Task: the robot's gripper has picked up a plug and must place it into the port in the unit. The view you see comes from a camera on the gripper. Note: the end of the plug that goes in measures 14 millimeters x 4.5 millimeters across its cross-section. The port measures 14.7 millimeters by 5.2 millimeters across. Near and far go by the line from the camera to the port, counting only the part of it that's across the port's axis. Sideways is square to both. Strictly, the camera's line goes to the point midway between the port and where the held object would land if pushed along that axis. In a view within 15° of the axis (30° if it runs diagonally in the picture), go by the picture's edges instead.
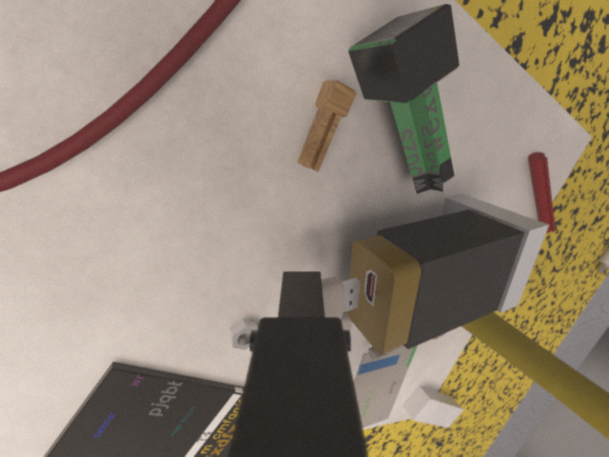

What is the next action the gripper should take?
It's lined up and straight, so push it straight in.
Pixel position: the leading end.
x=356, y=291
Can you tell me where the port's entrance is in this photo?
x=370, y=286
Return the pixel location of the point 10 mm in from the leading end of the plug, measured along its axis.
x=336, y=297
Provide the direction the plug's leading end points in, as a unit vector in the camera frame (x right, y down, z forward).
[0.91, -0.18, 0.38]
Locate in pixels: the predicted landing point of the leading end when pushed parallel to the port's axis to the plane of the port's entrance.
x=370, y=286
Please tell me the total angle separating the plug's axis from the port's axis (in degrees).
0
